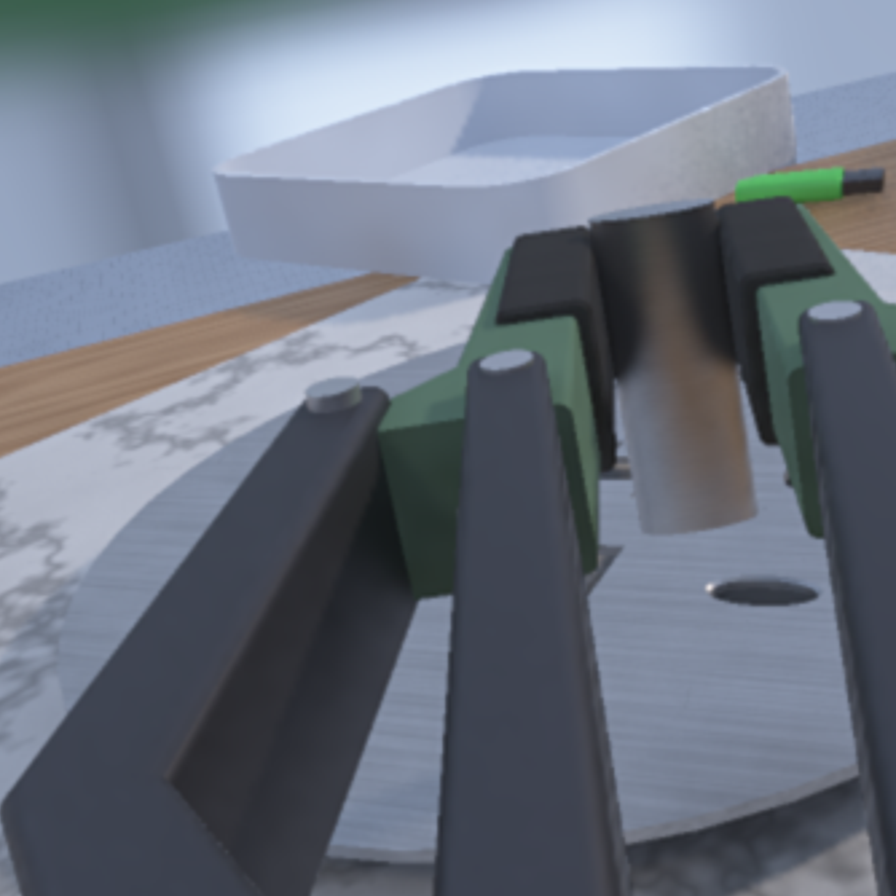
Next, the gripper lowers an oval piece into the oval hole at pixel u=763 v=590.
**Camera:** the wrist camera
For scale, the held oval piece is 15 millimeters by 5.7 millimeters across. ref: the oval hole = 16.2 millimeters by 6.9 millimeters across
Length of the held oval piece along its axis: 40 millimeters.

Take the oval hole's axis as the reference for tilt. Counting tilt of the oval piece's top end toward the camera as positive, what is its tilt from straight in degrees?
-3°
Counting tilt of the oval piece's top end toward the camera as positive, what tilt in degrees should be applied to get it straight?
3°
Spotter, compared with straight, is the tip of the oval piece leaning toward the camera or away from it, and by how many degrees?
Toward the camera, 3°
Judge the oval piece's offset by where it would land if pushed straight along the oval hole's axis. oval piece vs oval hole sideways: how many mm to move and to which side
7 mm, right
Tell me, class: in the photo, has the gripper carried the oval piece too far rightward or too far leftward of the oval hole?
It has carried it too far leftward.
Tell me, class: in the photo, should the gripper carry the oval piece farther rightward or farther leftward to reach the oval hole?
It should carry it farther rightward.
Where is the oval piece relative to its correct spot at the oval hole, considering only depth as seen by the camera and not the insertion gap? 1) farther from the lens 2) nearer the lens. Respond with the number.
2
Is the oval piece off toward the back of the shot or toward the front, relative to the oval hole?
Toward the front
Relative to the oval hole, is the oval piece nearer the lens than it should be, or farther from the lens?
Nearer
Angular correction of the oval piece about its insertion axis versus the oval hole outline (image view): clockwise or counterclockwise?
clockwise
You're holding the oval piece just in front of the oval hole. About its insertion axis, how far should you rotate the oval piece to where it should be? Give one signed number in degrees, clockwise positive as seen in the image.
+23°
